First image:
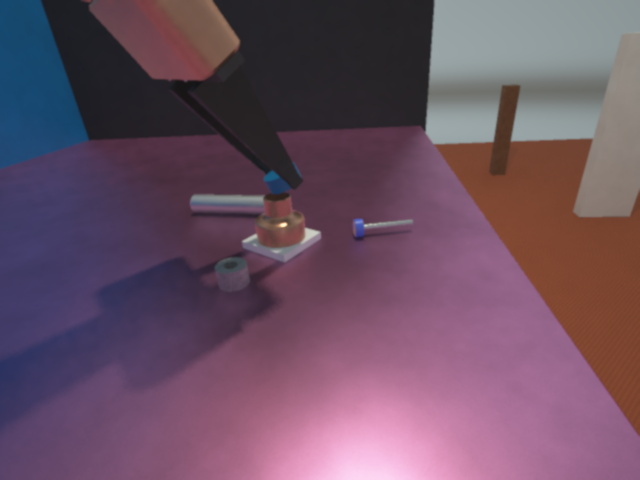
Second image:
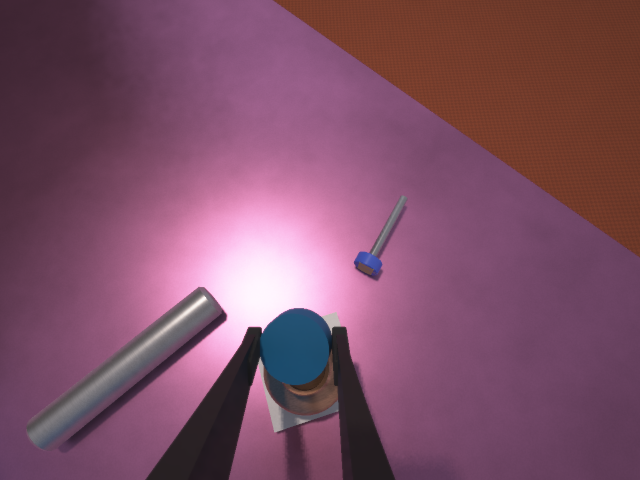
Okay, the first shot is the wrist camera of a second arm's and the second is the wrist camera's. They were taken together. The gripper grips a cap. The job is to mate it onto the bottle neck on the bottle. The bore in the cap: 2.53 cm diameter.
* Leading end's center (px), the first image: (286, 184)
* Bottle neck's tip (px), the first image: (276, 196)
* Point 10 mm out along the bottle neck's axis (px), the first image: (275, 185)
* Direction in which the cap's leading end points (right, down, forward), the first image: [0.42, 0.77, 0.49]
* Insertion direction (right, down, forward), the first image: [0.06, 0.89, 0.46]
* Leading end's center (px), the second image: (299, 340)
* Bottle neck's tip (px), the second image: (304, 368)
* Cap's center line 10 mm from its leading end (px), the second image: (295, 347)
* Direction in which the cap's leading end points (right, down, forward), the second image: [0.14, -0.01, 0.99]
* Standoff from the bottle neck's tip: 7.3 mm
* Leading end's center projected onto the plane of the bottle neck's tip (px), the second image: (300, 341)
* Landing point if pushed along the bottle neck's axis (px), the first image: (287, 192)
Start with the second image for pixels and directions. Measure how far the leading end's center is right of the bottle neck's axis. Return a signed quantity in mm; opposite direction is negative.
-1.9
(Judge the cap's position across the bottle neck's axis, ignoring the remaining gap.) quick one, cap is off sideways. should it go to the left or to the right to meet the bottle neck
to the right
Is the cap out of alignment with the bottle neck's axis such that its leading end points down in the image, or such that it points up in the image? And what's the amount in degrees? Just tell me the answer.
Up, 20°
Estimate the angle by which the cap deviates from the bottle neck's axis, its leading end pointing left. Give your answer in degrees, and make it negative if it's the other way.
-8
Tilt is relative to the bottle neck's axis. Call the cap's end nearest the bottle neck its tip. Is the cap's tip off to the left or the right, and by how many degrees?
The right, 8°
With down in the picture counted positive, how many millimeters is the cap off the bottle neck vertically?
-11.6 mm
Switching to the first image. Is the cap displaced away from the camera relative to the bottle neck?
Yes
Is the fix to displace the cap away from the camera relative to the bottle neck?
No
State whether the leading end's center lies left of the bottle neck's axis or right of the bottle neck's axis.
Right
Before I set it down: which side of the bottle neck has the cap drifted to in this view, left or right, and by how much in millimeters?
Right, 9.3 millimeters
